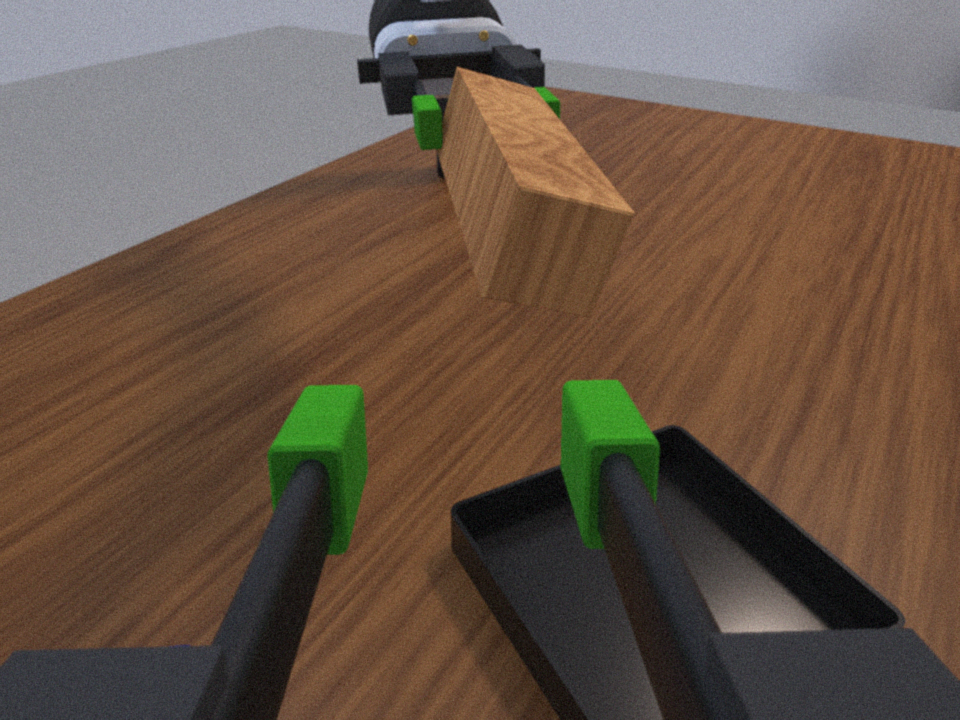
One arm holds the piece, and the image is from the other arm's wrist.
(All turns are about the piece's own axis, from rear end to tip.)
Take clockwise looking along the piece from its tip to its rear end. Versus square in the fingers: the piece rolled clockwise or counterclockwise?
Clockwise

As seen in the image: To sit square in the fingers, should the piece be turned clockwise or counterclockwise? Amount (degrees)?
Counterclockwise, 18 degrees
